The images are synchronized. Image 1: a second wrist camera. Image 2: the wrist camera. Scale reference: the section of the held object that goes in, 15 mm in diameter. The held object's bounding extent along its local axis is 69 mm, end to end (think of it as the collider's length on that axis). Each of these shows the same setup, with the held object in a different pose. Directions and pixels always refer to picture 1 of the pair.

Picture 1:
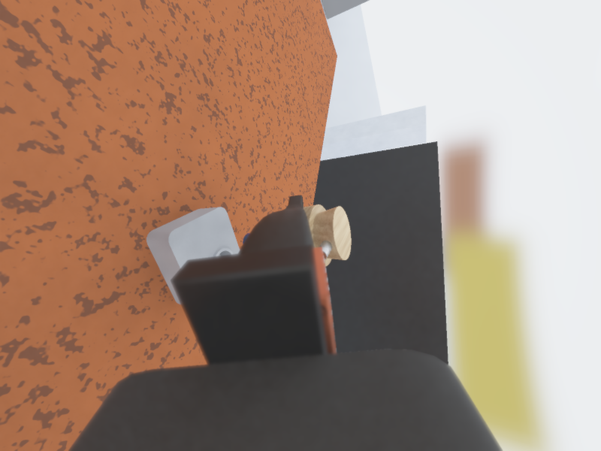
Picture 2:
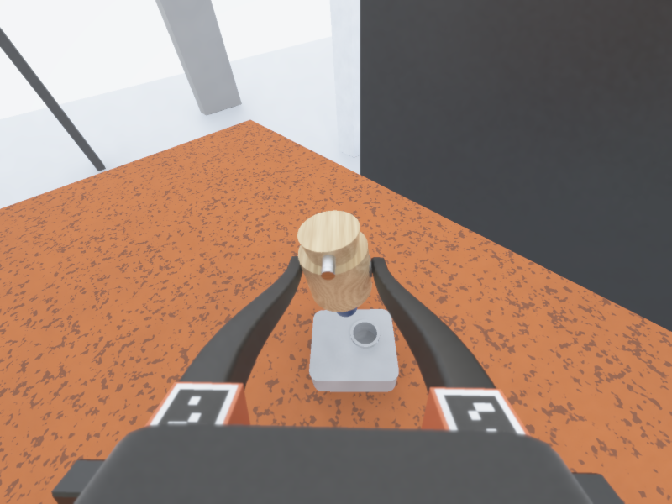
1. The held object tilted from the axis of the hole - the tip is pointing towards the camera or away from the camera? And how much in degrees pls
Away, 1°
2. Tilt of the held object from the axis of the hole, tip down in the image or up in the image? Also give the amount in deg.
Down, 5°
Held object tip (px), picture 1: (249, 243)
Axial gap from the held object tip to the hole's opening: 22.8 mm

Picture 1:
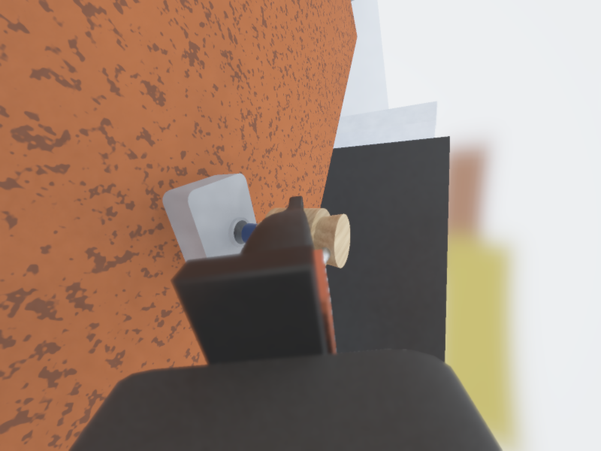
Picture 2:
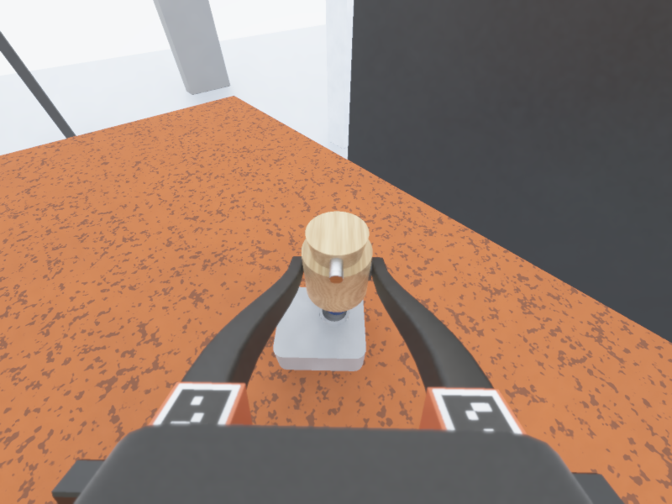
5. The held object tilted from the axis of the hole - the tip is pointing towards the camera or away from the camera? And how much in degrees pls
0°
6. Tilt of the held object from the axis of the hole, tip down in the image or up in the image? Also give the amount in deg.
0°
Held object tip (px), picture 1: (248, 233)
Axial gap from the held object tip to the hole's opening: 4.3 mm

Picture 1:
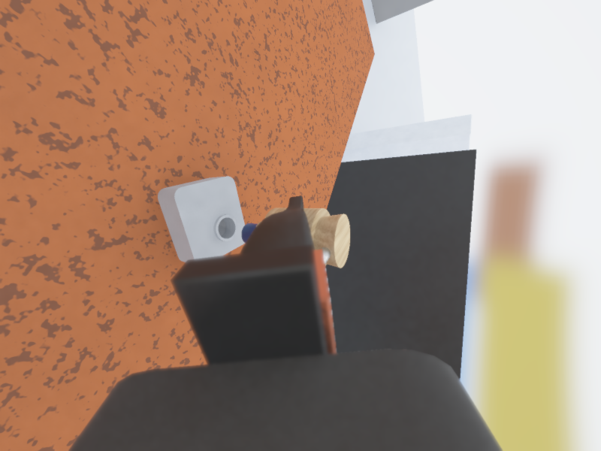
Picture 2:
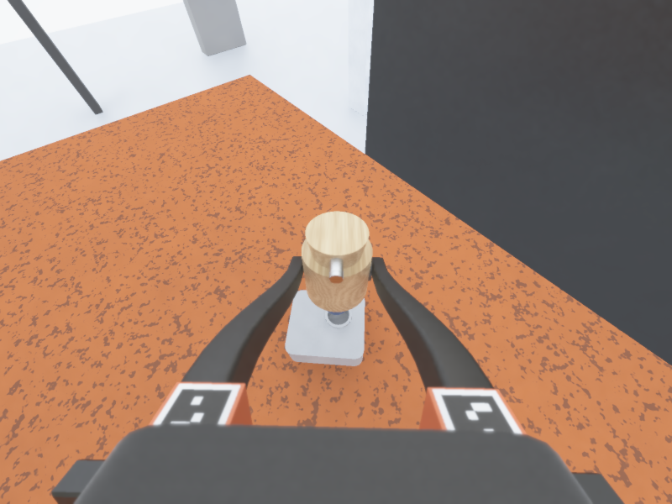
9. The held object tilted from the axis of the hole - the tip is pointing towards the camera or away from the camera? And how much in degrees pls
Towards, 7°
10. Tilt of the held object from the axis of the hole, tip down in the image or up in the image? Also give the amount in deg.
Down, 1°
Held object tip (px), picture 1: (248, 233)
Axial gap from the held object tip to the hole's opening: 29.8 mm

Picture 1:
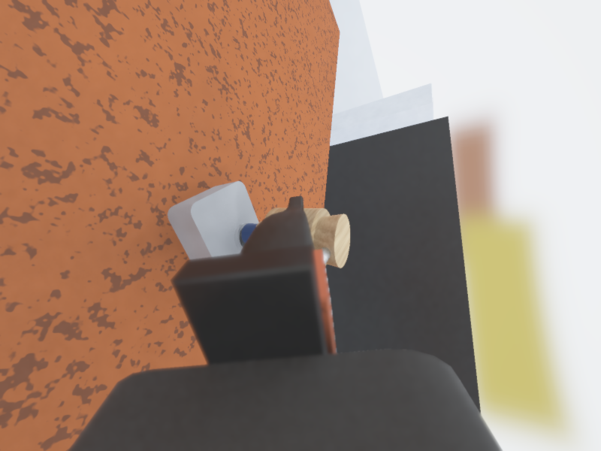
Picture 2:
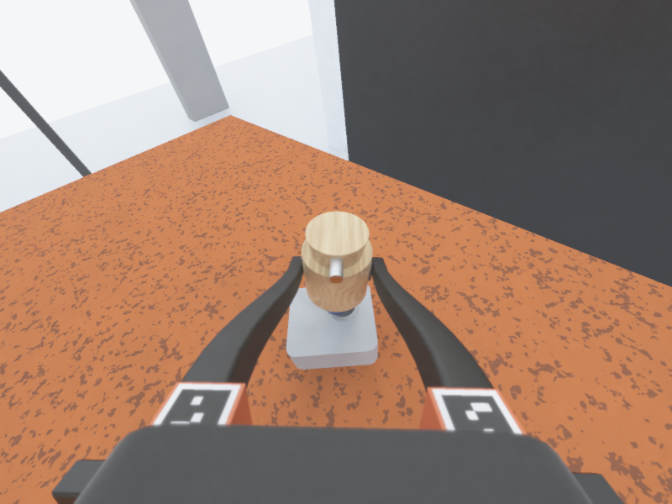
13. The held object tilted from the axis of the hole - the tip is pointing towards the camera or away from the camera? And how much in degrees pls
Towards, 2°
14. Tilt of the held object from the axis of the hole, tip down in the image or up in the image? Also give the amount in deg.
Up, 7°
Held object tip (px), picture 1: (248, 233)
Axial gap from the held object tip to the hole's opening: 3.8 mm
